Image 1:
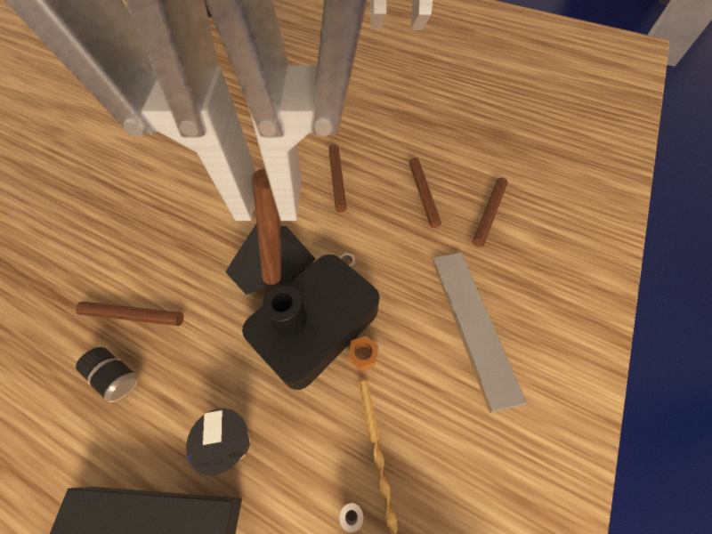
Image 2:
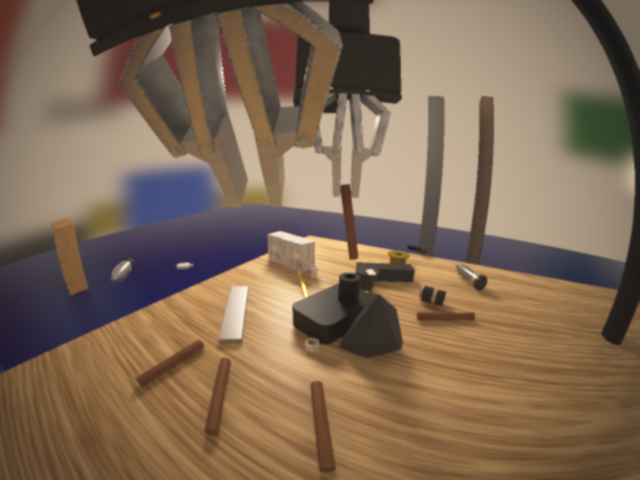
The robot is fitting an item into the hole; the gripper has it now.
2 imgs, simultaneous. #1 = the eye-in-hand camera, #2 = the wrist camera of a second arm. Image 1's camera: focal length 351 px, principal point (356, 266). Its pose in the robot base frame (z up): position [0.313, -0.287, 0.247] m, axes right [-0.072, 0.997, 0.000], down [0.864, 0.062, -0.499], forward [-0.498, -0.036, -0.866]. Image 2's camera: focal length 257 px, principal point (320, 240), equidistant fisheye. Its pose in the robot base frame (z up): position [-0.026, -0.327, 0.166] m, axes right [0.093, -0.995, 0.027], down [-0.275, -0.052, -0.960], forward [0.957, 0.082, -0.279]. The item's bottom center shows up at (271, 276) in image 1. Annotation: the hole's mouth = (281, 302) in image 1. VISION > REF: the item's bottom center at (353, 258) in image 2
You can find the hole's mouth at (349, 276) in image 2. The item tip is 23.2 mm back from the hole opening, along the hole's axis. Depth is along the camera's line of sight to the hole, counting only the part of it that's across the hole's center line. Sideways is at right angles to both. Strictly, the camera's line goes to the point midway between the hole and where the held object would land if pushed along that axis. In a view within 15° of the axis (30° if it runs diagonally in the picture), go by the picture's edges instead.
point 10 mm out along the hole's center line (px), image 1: (278, 295)
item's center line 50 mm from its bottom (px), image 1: (268, 221)
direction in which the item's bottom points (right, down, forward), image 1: [-0.18, 0.50, 0.85]
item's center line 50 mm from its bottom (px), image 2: (348, 210)
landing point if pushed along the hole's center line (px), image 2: (352, 278)
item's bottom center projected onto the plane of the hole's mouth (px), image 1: (279, 294)
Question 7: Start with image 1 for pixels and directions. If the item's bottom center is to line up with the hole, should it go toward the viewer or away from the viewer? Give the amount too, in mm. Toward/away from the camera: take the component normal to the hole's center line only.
toward, 6 mm
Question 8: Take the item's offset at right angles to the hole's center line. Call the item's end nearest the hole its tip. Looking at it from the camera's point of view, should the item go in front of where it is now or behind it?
front
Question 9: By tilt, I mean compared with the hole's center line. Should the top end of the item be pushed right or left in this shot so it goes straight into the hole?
Left.
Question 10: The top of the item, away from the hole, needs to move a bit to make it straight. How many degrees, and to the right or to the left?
9° to the left
